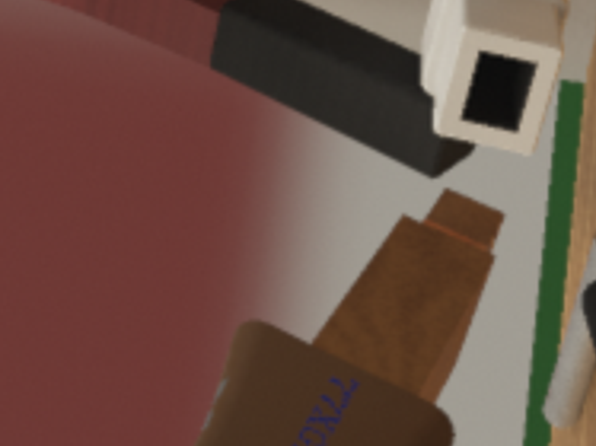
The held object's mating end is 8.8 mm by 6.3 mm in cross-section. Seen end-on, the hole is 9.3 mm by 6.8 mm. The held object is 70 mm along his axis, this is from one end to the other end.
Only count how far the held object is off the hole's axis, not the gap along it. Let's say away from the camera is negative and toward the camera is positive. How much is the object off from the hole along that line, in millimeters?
-2.2 mm

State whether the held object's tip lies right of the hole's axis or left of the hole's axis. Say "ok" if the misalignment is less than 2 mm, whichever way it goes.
Left

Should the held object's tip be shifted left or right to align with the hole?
Right

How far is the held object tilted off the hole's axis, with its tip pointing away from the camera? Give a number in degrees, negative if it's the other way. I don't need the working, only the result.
5

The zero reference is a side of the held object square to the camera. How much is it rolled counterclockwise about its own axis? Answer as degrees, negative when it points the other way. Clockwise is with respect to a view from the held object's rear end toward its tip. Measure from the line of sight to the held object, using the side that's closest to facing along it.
10
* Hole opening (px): (498, 91)
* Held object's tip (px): (463, 234)
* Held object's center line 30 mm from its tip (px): (365, 394)
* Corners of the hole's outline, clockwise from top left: (479, 49), (538, 62), (517, 133), (459, 120)
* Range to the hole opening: 18.4 cm
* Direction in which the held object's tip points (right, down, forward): [0.42, -0.28, 0.87]
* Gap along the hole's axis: 27.5 mm
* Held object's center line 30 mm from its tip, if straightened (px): (469, 427)
